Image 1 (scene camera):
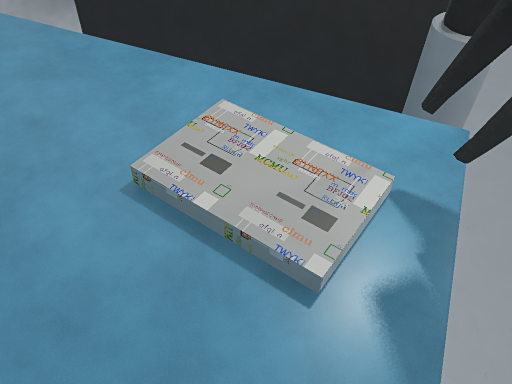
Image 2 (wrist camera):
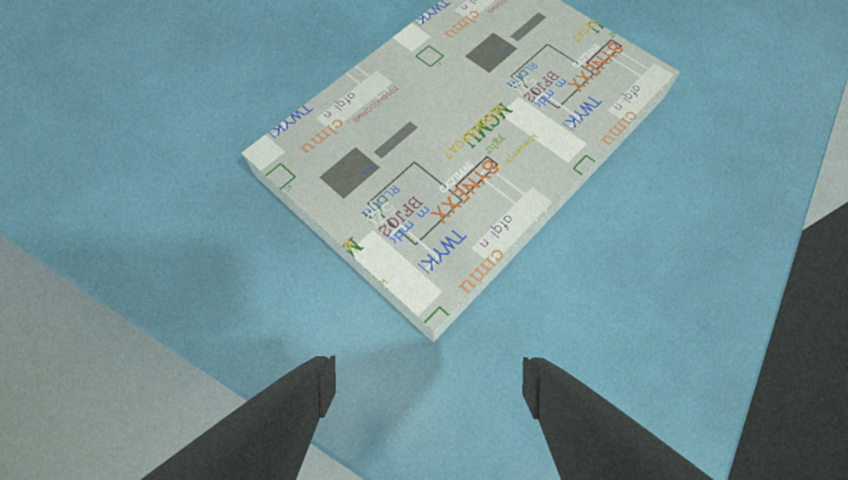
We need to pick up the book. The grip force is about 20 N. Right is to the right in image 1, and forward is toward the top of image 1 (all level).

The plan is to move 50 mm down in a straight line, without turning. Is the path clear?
Yes.
